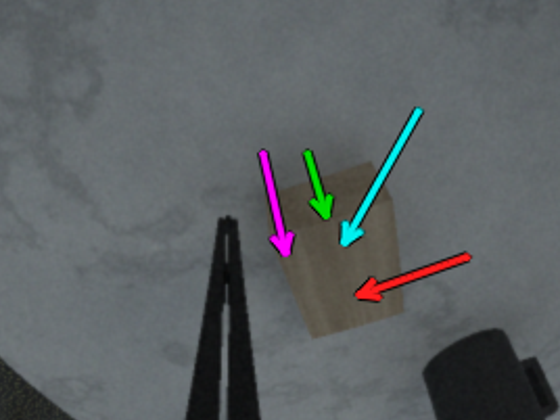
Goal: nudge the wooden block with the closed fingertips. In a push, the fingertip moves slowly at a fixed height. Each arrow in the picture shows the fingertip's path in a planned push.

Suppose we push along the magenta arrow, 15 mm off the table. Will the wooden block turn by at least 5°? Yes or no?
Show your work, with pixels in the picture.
The push goes from (262, 153) to (285, 252).
In the picture, it goes mostly down.
The center of mass is at (341, 259).
The push's line passes left of the center of mass.
Pushing down, left of the center of mass, turns it counterclockwise.
Answer: Yes
